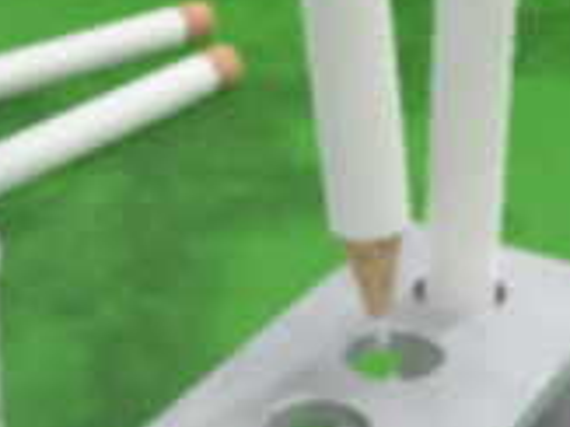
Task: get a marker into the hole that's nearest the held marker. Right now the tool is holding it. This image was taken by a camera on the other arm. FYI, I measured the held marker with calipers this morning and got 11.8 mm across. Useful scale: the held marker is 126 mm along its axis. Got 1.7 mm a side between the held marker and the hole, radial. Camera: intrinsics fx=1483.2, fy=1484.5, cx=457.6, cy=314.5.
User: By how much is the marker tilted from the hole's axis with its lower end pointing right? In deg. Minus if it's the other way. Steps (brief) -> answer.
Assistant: Lower end at [383, 342]
50 mm back along its center line: [347, 22]
If it were straight, that would be at [391, 28]
The difference has a component of 44.6 px left
At about 7.36 px/mm, that's 44.6 / 7.36 = 6.1 mm
Its tail end leans asin(6.1 / 50) = 7° that way, so its lower end points right
Answer: 7
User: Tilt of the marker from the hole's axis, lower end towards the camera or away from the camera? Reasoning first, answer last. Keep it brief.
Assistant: If it were straight, the marker would be seen about 58° from end-on
It's seen about 62° from end-on
Its tail end leans 62 - 58 = 4° away from the camera, so its lower end points towards the camera
Answer: towards
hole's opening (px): [394, 352]
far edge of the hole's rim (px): [395, 326]
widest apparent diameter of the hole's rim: 98 px
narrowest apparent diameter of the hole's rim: 52 px
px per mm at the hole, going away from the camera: 3.5
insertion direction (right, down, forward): [-0.05, 0.86, 0.51]
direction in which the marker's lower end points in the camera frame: [0.07, 0.88, 0.46]
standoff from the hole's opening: 1.7 mm
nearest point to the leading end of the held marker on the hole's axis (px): [394, 343]
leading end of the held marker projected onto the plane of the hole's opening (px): [383, 352]
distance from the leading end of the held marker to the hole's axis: 1.7 mm
